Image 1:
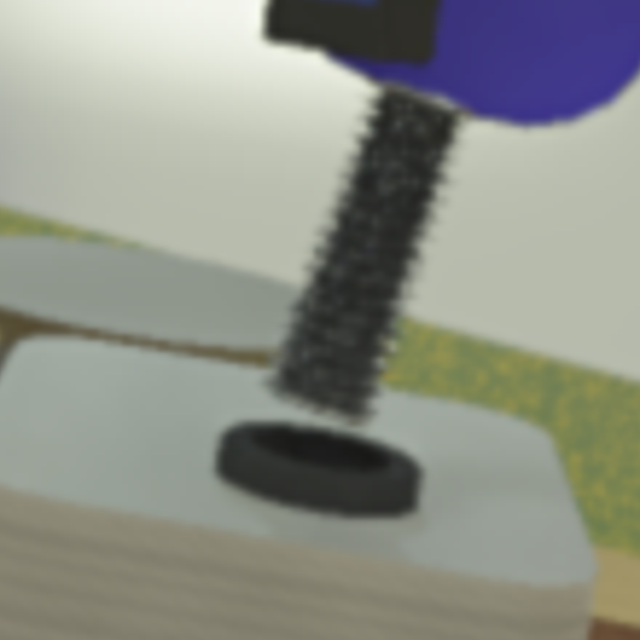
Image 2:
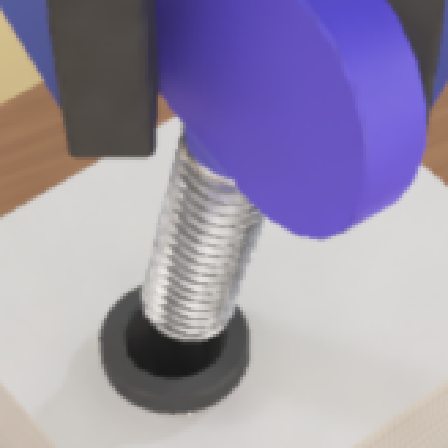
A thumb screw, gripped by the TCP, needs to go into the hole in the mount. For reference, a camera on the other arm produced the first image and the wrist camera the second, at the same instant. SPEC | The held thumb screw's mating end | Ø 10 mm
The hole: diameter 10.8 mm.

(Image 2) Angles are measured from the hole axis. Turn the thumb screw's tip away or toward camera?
toward
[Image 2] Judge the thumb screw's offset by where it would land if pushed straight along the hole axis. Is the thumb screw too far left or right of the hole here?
right
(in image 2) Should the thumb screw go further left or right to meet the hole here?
left
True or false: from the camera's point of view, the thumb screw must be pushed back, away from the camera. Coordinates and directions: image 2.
False
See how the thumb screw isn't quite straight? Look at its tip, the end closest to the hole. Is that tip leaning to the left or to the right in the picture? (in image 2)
Left
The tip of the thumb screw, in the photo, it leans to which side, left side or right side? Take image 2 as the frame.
left
